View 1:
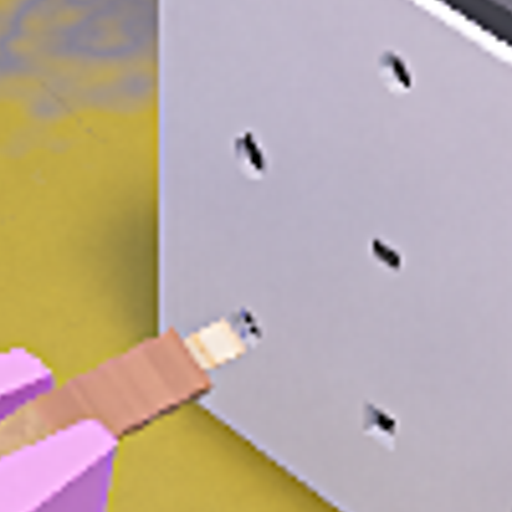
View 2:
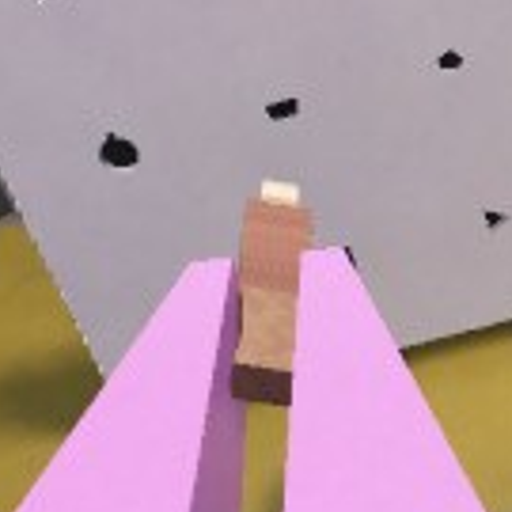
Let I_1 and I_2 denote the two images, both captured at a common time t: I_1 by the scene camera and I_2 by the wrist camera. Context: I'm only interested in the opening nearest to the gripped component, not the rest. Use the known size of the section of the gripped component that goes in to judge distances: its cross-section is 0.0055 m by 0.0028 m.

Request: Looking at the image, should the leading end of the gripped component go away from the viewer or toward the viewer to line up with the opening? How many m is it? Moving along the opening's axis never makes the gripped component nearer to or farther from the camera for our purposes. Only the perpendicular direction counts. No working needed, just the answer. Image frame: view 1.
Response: 0.000 m
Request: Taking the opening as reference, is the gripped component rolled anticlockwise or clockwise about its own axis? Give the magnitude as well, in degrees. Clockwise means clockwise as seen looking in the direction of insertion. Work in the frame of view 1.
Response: Hard to tell from this view: probably between 45 degrees clockwise and 15 degrees clockwise. I'd look again from closer, or from another side.
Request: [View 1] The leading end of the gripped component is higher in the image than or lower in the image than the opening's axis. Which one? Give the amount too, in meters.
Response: 0.000 m
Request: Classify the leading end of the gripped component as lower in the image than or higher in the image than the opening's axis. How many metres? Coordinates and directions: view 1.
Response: 0.000 m
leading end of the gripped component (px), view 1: (232, 338)
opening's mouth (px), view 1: (386, 255)
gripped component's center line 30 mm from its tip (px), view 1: (62, 427)
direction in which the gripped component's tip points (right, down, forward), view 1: [0.78, -0.40, 0.48]
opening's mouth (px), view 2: (282, 109)
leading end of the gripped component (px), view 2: (279, 190)
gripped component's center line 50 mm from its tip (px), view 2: (267, 379)
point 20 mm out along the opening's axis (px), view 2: (280, 163)
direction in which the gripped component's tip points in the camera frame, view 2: [-0.07, -0.58, 0.81]
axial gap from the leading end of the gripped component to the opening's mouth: 0.029 m
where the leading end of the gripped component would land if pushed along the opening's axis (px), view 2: (282, 110)
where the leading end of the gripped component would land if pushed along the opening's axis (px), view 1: (386, 255)
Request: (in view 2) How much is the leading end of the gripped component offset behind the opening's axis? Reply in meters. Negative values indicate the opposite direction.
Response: 0.000
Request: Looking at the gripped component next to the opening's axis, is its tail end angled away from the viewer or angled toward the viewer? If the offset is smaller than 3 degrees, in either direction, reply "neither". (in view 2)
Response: neither
